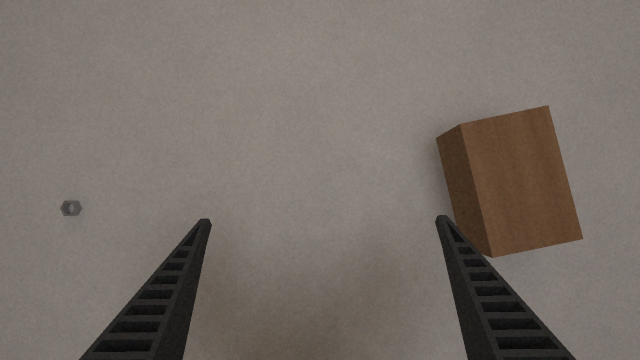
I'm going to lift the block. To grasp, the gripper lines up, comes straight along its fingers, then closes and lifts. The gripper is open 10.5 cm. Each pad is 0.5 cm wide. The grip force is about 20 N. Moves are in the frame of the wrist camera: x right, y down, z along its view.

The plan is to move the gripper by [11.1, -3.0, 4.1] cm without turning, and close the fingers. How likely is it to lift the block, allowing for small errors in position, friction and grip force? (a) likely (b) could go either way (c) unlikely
a
